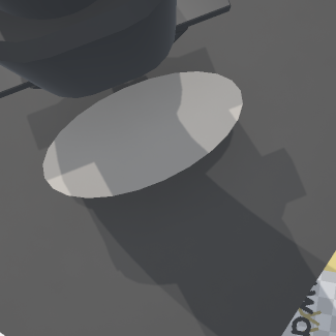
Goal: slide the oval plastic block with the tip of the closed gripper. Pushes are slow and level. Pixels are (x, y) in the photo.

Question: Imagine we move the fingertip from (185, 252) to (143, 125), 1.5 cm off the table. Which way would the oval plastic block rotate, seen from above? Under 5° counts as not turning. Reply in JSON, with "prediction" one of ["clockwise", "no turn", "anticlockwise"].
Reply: {"prediction": "no turn"}
